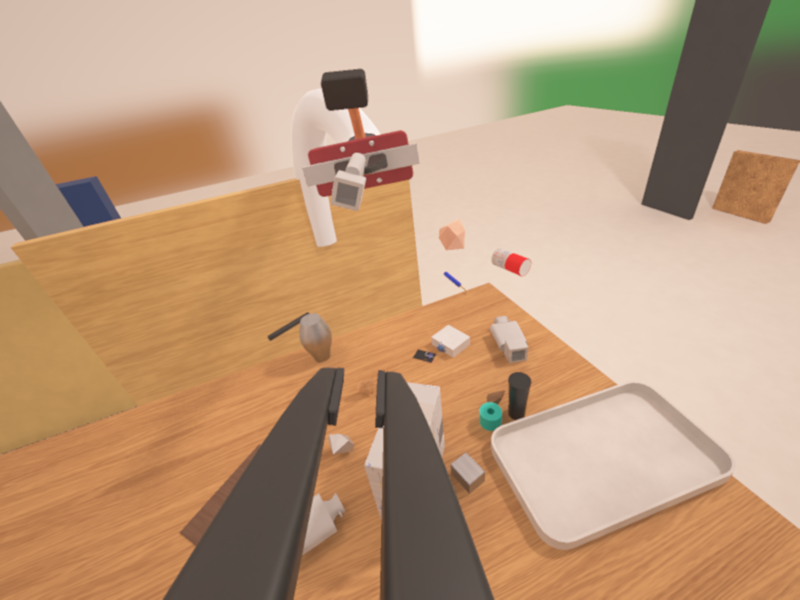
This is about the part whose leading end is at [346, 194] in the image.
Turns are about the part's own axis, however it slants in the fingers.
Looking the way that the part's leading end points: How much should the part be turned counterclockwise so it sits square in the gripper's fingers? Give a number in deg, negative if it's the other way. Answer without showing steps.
-25
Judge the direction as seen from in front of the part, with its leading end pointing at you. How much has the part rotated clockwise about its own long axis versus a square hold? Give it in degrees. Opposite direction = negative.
25
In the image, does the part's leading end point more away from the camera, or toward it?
Toward
